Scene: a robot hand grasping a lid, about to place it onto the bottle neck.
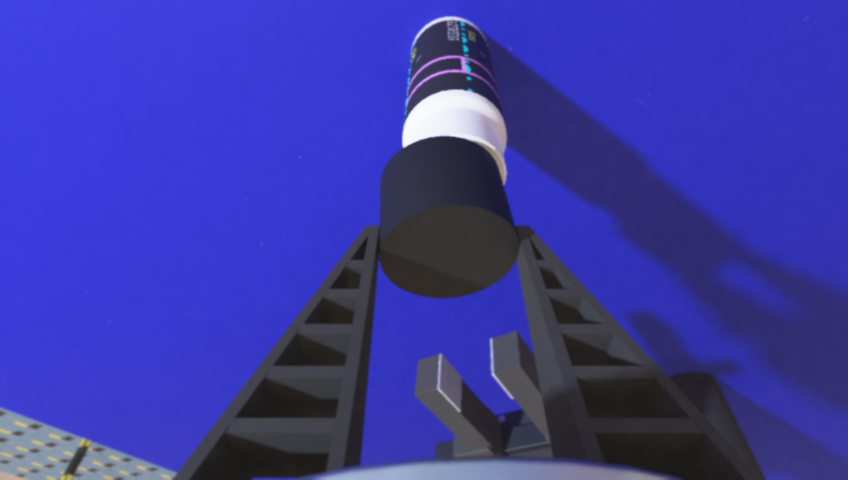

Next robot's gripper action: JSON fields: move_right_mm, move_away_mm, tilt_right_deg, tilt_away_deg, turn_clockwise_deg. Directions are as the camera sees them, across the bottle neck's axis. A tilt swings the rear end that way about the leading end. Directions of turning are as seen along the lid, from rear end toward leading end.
{"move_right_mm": 5.5, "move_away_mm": -0.4, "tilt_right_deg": -4, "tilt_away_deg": -3, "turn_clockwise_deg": 0}
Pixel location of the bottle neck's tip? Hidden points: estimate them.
(456, 179)
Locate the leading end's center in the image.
(440, 186)
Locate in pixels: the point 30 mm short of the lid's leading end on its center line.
(448, 253)
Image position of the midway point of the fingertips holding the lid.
(447, 233)
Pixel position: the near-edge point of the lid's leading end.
(437, 135)
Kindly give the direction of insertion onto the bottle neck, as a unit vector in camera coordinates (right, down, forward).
[0.02, -0.70, 0.72]
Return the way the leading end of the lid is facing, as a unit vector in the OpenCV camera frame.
[-0.06, -0.73, 0.68]
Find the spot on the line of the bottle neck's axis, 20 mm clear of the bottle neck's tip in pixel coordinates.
(458, 218)
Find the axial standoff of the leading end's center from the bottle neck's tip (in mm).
3 mm
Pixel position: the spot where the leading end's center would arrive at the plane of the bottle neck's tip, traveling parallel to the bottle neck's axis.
(440, 180)
